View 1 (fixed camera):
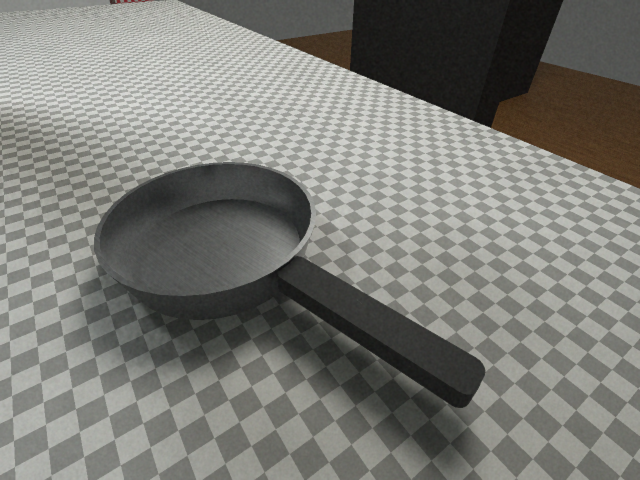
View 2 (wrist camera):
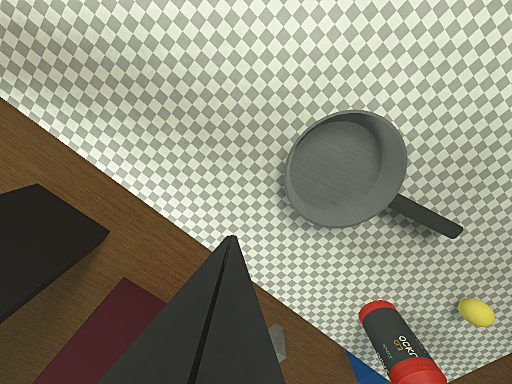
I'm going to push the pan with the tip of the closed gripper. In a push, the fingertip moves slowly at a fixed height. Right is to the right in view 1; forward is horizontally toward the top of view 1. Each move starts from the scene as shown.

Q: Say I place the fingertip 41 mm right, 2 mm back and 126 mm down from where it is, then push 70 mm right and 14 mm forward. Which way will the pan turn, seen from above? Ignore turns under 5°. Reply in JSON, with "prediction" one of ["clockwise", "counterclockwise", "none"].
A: {"prediction": "clockwise"}

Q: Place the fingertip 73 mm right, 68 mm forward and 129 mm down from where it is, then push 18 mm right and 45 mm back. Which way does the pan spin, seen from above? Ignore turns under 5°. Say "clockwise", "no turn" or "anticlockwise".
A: anticlockwise

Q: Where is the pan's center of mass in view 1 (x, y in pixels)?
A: (225, 244)

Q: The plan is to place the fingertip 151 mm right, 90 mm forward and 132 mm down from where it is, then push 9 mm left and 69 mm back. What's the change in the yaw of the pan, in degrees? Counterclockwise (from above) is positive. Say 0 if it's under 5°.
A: 0

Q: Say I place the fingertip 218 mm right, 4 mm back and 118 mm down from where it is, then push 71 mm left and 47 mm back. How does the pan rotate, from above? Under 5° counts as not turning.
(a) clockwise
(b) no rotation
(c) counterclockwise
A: a

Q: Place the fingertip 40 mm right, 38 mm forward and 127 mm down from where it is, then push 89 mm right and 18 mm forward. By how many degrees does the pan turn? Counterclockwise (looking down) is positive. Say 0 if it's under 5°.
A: -34

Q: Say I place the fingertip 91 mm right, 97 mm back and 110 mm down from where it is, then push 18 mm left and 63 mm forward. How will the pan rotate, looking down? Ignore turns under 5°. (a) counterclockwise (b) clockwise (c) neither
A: b

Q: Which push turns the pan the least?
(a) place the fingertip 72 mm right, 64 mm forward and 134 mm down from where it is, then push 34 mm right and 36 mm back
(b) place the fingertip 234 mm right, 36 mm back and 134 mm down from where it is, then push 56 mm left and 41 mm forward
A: (a)

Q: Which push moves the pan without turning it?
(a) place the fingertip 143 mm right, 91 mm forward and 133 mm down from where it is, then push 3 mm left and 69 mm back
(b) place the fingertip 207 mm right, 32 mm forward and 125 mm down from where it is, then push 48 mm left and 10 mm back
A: (a)
